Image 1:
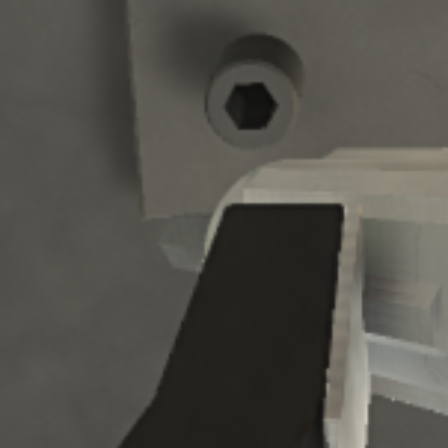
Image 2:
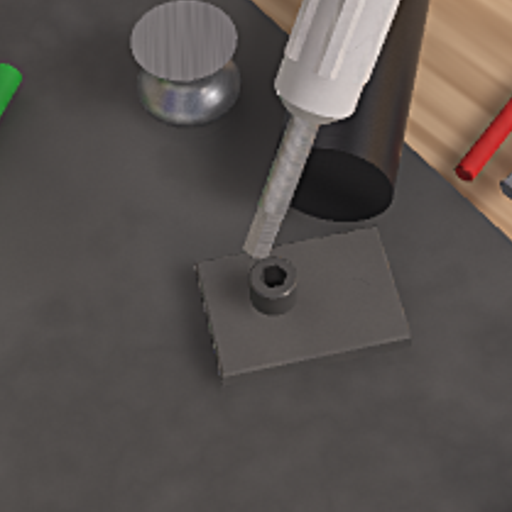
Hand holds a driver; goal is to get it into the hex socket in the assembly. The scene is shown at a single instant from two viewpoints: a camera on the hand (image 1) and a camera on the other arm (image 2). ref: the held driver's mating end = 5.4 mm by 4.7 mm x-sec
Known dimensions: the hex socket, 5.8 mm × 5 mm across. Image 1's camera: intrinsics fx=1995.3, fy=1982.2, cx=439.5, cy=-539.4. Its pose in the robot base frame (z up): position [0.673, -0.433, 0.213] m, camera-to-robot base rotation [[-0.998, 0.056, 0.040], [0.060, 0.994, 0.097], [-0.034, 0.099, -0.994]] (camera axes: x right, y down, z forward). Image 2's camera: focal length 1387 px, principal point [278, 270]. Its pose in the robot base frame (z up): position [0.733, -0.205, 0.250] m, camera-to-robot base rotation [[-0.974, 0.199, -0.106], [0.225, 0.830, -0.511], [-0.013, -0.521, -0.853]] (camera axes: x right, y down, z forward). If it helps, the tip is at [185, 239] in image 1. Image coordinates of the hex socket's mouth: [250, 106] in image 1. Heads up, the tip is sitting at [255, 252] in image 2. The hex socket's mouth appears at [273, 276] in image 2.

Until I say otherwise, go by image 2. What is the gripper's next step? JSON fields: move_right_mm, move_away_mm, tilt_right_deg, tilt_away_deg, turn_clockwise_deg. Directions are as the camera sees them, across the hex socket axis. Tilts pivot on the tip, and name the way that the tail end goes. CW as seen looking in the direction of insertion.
{"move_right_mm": 3.2, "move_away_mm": 5.8, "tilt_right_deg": -20, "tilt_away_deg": -28, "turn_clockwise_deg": -2}
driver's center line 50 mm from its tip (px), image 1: [362, 263]
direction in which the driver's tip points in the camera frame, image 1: [-0.37, 0.31, 0.88]
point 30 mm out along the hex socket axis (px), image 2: [270, 191]
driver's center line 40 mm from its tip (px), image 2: [327, 61]
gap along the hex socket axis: 18.4 mm
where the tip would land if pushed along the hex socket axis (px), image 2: [258, 301]
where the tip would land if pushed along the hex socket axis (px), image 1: [213, 154]
